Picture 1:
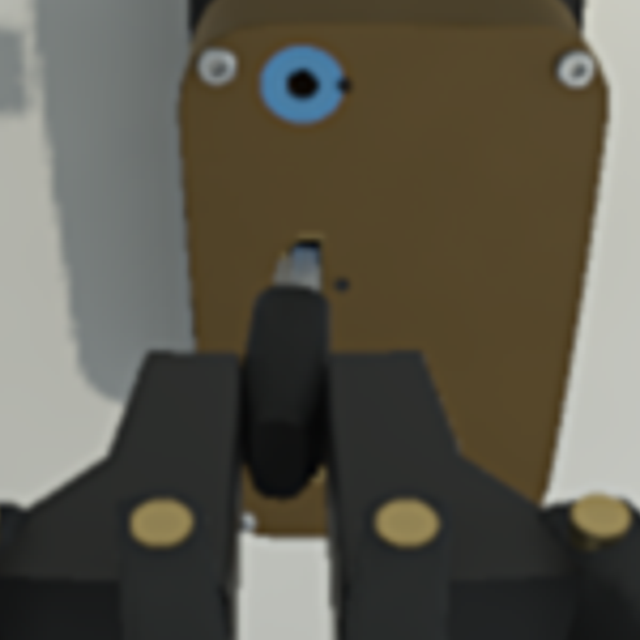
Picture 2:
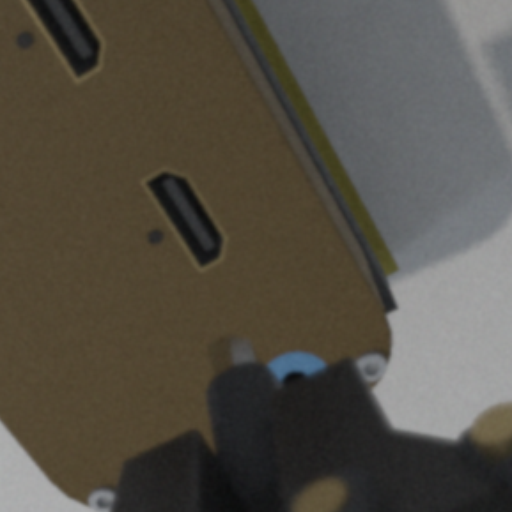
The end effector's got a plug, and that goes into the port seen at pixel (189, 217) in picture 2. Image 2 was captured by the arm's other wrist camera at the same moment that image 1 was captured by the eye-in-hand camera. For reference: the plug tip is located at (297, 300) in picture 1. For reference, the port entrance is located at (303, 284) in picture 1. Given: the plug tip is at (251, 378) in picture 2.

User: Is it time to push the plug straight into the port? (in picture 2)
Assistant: Not yet. Tilt the plug's rear end 3 degrees left, pivoting on its leading end. Shift the plug 5.4 mm left and 11.9 mm closer to the camera. Then guide it straight in.
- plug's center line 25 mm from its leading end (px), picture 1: (280, 444)
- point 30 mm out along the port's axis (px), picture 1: (298, 429)
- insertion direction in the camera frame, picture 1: [0.02, -0.47, 0.88]
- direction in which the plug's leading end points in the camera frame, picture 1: [0.07, -0.45, 0.89]
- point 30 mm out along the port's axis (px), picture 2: (197, 326)
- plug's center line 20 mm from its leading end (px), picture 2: (276, 476)
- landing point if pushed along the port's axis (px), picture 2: (239, 292)
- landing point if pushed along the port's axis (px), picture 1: (301, 201)

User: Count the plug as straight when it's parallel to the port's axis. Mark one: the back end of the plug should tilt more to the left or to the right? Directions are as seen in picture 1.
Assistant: right

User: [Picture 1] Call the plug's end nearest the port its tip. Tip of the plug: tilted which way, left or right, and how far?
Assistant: 2° to the right

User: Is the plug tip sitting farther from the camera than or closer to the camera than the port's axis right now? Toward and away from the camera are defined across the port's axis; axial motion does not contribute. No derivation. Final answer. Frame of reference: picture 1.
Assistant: closer

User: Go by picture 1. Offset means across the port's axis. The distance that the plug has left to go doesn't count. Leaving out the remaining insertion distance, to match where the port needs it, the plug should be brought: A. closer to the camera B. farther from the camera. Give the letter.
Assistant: B
